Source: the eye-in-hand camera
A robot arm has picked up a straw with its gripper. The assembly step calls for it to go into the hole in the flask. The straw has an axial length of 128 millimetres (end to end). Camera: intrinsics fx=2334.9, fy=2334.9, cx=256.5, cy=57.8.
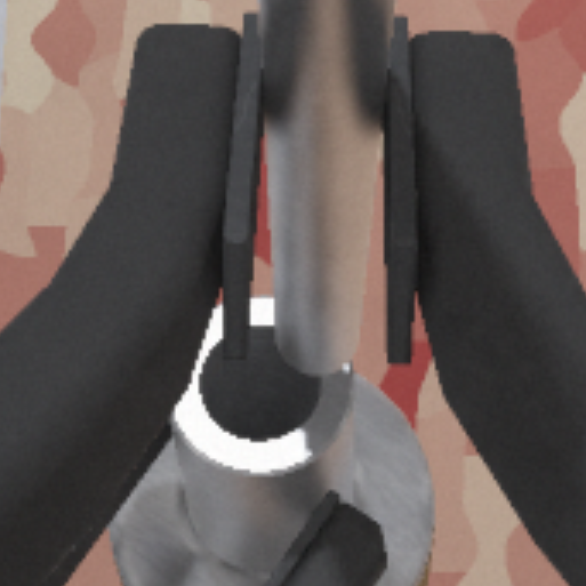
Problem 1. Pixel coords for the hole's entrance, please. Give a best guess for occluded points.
(259, 382)
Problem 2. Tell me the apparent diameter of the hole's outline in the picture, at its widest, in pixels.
123
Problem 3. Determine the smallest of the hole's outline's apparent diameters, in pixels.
116
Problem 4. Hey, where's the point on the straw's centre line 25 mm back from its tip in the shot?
(319, 259)
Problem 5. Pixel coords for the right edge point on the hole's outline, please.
(321, 379)
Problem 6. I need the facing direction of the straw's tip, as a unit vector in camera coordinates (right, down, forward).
[0.02, 0.33, 0.95]
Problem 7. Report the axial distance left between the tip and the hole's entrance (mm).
9
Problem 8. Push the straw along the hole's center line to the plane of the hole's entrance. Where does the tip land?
(318, 369)
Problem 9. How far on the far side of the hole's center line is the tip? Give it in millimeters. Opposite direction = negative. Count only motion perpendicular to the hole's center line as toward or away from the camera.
+1
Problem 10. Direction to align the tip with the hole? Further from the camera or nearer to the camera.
nearer
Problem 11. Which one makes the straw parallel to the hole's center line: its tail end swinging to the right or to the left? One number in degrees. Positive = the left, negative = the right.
0
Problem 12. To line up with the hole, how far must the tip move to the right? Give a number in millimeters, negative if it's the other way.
-5
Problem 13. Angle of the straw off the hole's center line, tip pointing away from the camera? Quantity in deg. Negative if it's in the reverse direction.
+8
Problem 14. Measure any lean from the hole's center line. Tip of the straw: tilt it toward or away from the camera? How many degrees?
Toward, 8°
